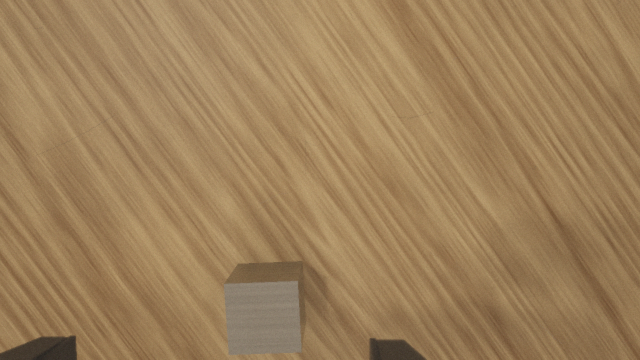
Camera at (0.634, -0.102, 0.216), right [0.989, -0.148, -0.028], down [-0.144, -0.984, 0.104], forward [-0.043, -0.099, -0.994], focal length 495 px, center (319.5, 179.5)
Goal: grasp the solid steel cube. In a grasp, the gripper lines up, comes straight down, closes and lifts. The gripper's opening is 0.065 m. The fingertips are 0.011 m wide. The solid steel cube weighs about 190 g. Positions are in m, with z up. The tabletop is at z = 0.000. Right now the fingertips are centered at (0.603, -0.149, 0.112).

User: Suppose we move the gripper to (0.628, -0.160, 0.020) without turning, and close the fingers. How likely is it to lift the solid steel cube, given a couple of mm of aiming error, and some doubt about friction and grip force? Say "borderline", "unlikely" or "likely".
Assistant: unlikely
